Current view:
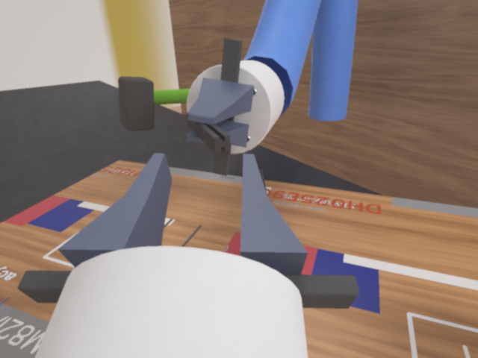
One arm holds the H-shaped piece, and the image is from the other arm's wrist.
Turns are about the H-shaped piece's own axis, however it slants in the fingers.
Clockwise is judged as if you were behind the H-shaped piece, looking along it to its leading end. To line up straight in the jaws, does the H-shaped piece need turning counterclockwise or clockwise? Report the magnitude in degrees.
8 deg counterclockwise
